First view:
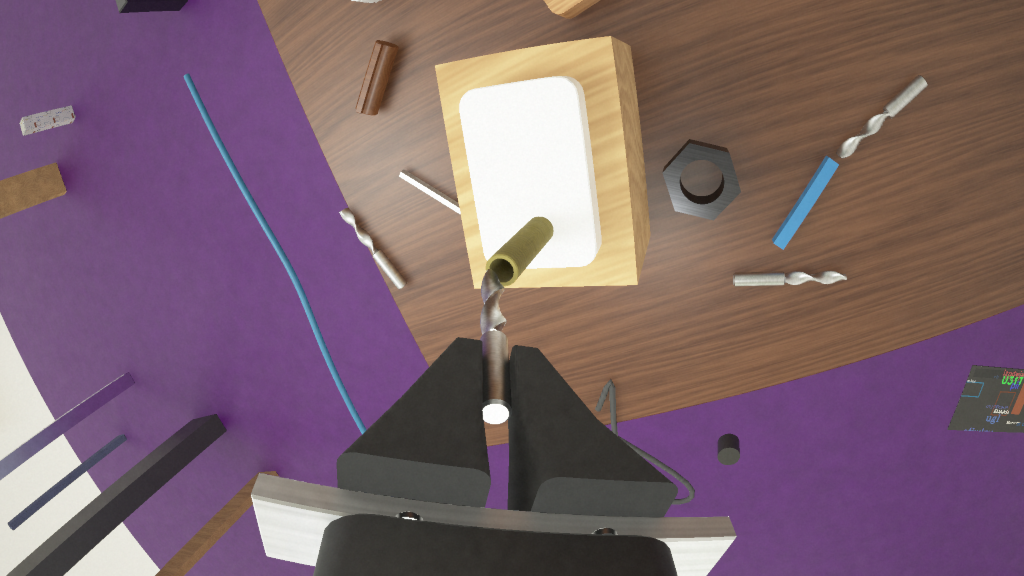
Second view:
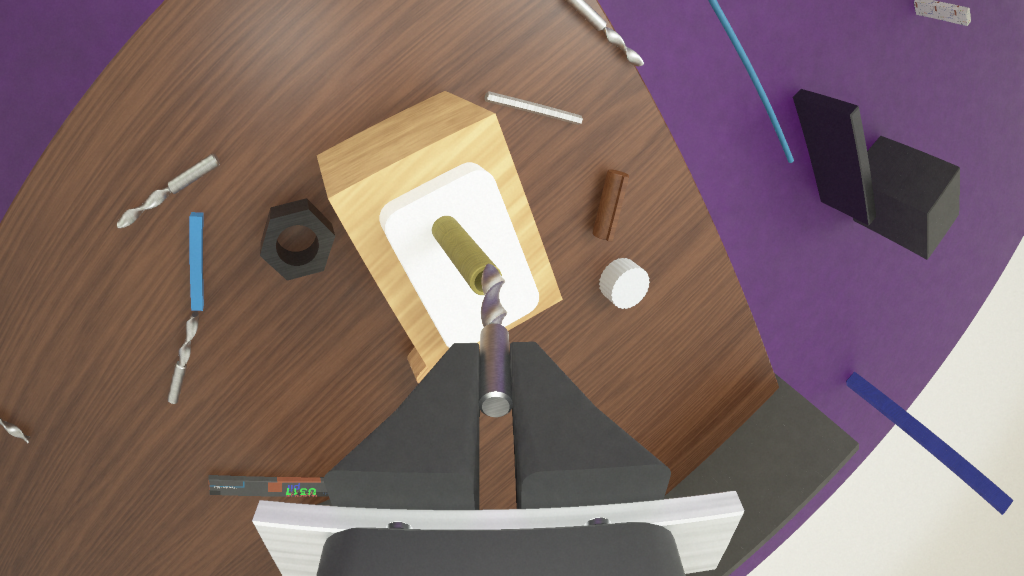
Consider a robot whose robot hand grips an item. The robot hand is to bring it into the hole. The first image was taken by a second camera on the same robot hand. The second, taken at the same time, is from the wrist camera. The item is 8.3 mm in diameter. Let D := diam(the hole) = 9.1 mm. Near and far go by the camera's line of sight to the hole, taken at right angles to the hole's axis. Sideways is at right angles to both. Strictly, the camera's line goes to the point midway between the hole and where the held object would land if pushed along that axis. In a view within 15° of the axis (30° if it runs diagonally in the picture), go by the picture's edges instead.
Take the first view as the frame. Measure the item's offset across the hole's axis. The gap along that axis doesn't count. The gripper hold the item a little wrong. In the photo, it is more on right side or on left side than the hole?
Left side

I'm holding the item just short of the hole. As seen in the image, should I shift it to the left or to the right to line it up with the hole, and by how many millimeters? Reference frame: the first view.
To the right, 2.8 mm

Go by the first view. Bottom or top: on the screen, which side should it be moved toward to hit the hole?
top

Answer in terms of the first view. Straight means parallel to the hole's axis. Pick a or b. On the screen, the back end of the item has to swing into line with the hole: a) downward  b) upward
b

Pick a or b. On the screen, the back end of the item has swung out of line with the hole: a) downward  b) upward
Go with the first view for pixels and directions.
a

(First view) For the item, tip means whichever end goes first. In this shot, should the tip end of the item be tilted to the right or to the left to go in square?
It should be tilted to the right.

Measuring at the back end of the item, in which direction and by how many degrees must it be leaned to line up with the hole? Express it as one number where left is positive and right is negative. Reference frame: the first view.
+20°

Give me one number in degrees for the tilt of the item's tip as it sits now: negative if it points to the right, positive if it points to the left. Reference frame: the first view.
+20°
